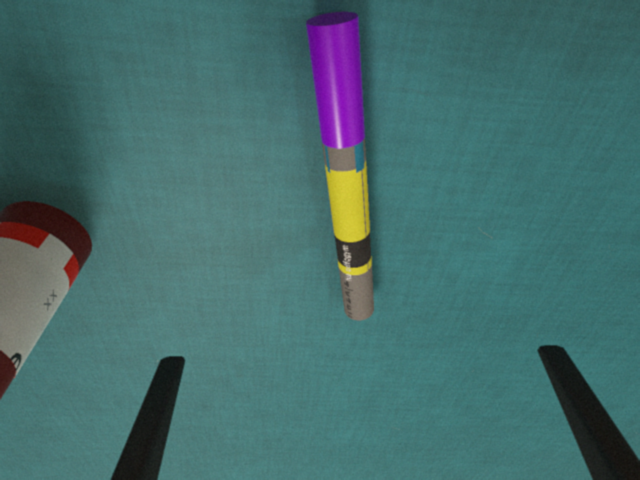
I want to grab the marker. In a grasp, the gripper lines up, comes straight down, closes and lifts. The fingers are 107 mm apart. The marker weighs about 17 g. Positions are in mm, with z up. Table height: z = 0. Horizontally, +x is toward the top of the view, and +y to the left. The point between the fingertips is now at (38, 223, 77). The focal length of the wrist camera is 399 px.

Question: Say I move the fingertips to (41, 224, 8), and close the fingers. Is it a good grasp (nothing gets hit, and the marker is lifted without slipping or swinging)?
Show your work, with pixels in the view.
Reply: Open fingertips: (218, 212) and (469, 204)
Their height above the table: 8 mm
Way in: clear.
The fingers overlap it by 8 mm from their tips.
Width at the pads: 15 mm
Once gripped, the pads press on it about 5° from head-on.
Weight: about 17 g
Center of mass: (349, 201), 3 mm horizontally from the middle of where it's gripped
The pads can hold that.
Answer: Yes.
